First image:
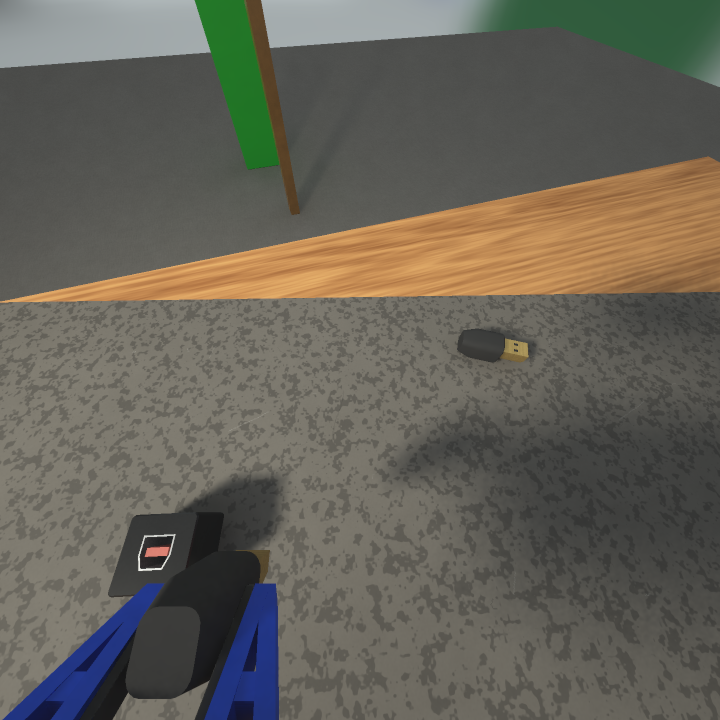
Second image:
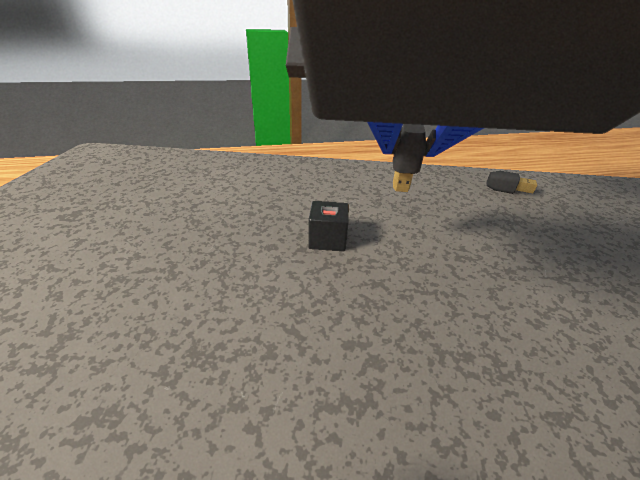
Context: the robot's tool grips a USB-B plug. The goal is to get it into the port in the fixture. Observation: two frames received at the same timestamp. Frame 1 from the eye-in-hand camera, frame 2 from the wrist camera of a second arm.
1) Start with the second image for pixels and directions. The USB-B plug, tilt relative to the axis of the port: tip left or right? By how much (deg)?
0 degrees

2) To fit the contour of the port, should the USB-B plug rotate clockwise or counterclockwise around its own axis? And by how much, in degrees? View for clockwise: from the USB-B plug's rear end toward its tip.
counterclockwise, 2 degrees

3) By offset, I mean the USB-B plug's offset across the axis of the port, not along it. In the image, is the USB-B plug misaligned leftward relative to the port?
No

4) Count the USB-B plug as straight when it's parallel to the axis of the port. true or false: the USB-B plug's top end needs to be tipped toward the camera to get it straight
false
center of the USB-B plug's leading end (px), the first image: x=251, y=567
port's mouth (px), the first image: x=155, y=552
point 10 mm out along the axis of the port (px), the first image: x=130, y=557
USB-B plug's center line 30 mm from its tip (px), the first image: x=166, y=648
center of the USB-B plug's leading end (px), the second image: x=401, y=187
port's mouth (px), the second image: x=329, y=210
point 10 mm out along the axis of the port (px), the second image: x=330, y=194
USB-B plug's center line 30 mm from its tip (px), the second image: x=413, y=128
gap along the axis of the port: 18 mm
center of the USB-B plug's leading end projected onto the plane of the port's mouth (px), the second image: x=394, y=218
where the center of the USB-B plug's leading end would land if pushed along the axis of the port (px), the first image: x=271, y=557
